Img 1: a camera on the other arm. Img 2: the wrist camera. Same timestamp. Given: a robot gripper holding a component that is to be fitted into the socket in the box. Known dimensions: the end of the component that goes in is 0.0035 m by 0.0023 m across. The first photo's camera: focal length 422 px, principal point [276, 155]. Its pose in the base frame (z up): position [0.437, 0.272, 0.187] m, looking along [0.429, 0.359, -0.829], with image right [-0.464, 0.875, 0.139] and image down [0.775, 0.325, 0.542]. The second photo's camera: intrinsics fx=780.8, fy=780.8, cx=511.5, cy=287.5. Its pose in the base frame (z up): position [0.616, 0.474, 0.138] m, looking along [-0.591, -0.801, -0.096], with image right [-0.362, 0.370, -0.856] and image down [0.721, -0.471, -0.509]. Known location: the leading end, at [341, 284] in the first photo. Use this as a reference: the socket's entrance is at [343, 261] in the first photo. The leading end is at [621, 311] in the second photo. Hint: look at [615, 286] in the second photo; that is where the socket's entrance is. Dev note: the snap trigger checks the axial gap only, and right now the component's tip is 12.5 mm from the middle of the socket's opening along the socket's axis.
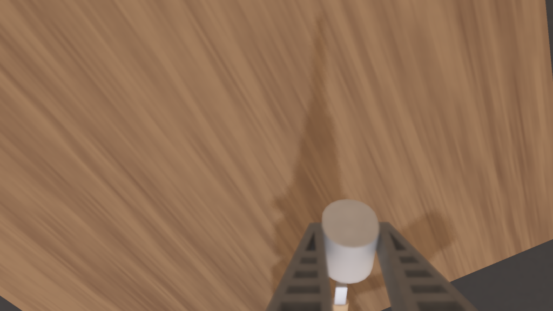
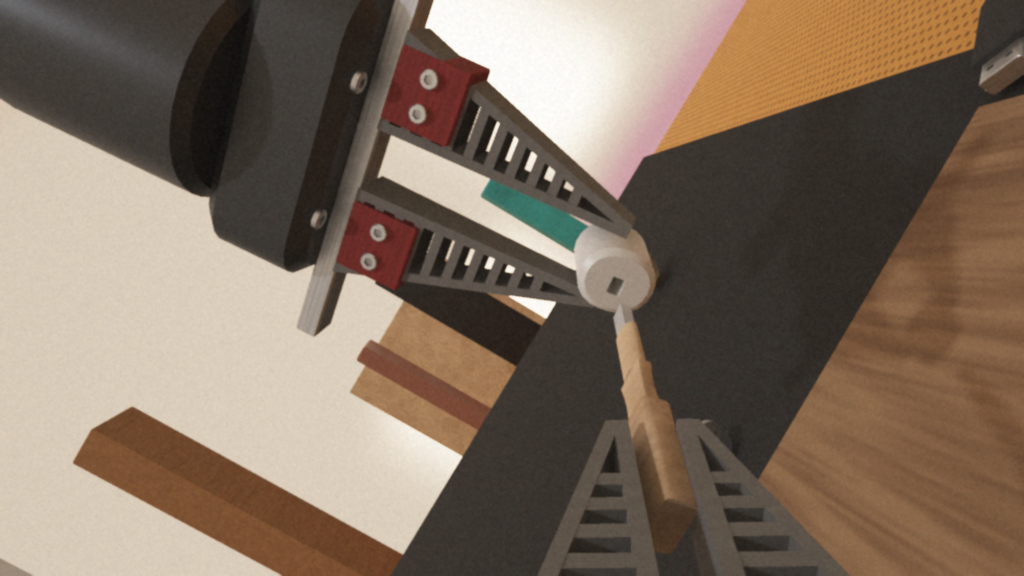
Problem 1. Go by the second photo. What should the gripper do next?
It's lined up and straight, so push it straight in.
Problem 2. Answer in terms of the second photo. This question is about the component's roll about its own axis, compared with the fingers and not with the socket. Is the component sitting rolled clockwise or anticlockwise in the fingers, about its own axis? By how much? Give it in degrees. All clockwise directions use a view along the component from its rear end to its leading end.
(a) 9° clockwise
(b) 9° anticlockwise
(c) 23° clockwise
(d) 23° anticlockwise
c
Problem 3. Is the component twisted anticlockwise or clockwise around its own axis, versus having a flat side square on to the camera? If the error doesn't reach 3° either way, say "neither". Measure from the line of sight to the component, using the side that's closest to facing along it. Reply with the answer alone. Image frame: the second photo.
Clockwise
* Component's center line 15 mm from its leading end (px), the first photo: [338, 309]
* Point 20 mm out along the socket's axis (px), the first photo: [339, 297]
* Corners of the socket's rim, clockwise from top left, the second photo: [613, 276], [625, 280], [617, 296], [606, 292]
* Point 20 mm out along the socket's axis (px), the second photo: [625, 330]
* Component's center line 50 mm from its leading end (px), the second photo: [655, 467]
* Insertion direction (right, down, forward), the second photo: [0.03, -0.43, 0.90]
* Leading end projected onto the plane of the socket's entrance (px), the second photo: [616, 285]
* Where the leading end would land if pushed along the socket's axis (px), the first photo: [343, 260]
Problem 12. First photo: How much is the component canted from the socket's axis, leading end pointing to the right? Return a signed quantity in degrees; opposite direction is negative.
0
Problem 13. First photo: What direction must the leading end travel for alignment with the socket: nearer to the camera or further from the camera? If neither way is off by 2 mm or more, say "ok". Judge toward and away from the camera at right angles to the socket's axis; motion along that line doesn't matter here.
ok
